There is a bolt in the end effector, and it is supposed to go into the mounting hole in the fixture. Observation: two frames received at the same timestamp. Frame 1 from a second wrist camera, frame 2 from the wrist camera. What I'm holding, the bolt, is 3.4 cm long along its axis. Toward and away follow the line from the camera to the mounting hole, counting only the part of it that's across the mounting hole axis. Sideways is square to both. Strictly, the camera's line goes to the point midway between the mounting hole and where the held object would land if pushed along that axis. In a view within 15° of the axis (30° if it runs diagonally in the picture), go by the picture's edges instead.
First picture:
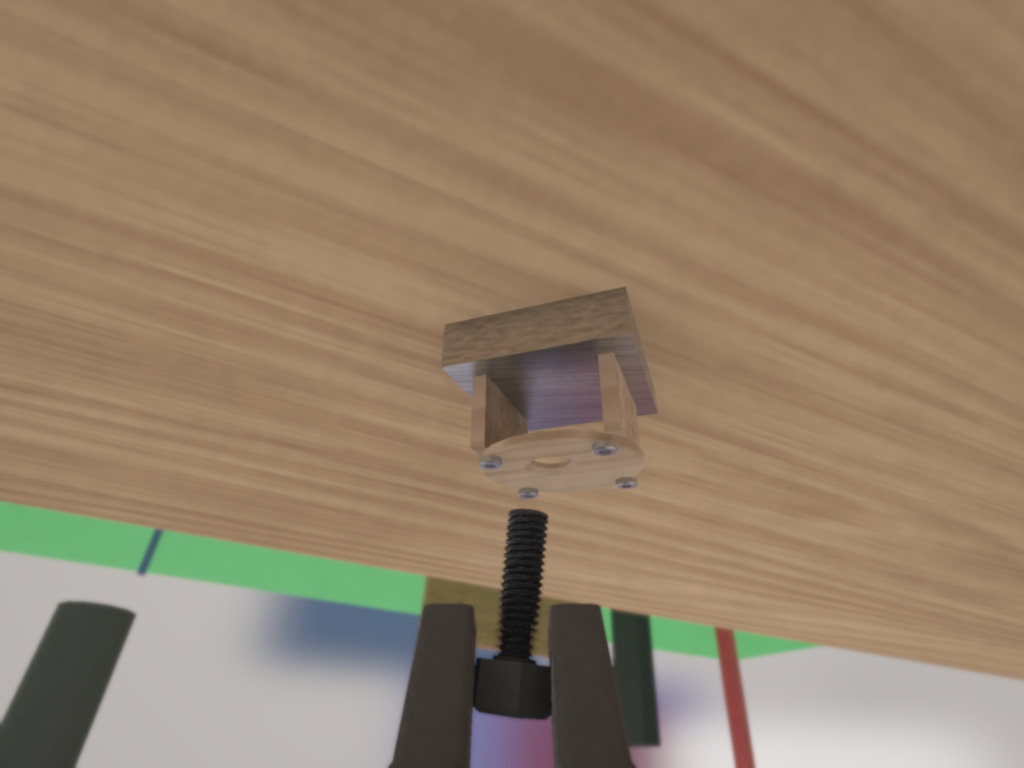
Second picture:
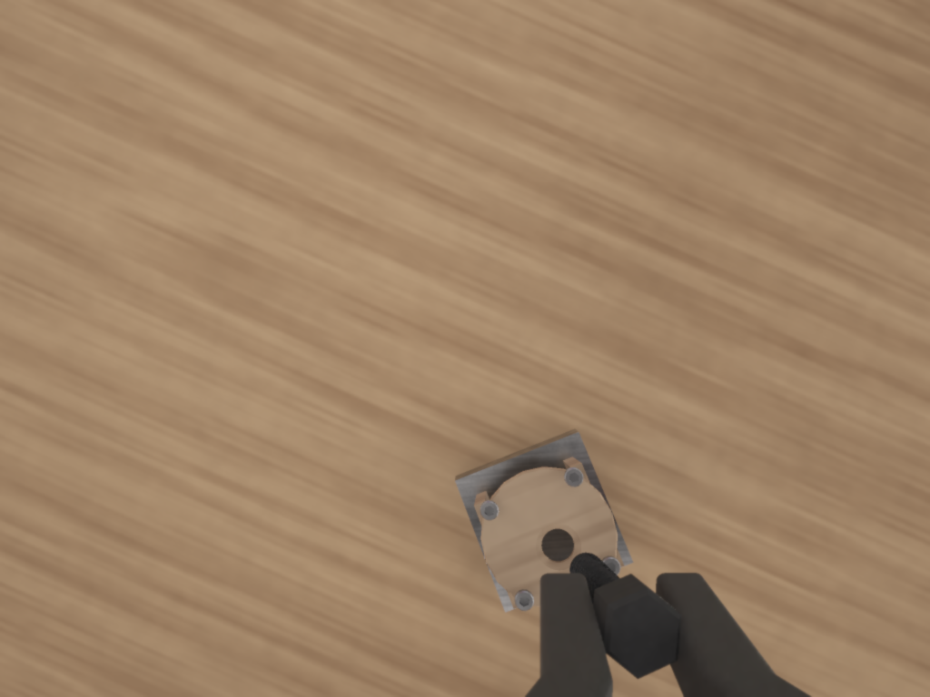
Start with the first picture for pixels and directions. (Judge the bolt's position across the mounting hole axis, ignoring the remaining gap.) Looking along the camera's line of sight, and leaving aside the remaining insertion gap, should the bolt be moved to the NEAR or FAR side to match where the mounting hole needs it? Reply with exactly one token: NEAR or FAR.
FAR

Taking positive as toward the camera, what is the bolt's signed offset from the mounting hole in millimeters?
+2.6 mm

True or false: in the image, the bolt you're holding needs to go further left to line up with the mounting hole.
False

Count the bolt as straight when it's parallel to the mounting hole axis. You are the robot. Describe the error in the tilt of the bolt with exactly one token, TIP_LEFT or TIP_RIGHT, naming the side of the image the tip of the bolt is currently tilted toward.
TIP_RIGHT

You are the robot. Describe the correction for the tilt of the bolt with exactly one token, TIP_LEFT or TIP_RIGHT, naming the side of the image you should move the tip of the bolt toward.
TIP_LEFT
